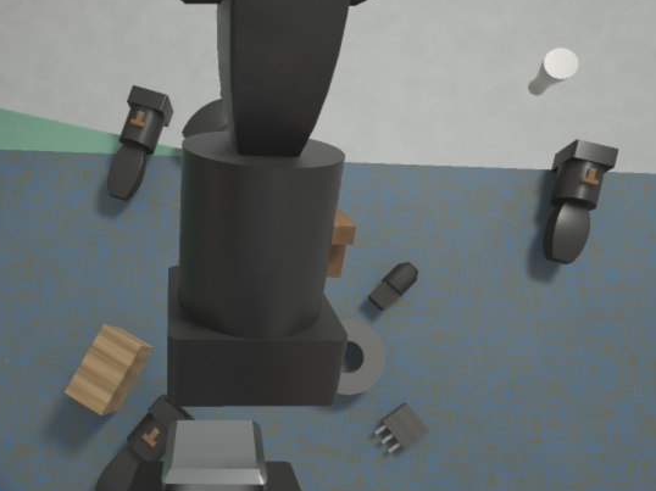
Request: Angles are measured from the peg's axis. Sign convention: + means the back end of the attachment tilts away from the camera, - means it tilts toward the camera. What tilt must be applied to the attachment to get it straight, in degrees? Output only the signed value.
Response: +5

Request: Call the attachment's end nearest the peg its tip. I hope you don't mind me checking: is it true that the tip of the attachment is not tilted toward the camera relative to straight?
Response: Yes

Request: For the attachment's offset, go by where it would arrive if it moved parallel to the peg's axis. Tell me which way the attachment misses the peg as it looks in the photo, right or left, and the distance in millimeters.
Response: Right, 5.6 millimeters

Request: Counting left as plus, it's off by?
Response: -5.6 mm

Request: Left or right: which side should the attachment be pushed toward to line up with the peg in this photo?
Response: left

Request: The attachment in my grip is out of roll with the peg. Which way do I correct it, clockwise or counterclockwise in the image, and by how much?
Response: Clockwise, by 5°.

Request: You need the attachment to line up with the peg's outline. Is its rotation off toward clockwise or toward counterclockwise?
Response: It's off toward counterclockwise.

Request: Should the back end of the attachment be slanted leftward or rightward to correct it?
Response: It should be slanted leftward.

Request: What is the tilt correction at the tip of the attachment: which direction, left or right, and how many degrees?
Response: Right, 3°

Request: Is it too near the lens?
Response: No

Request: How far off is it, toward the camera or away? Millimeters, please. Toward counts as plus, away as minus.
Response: -1.5 mm

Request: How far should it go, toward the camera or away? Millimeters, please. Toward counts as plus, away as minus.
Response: +1.5 mm
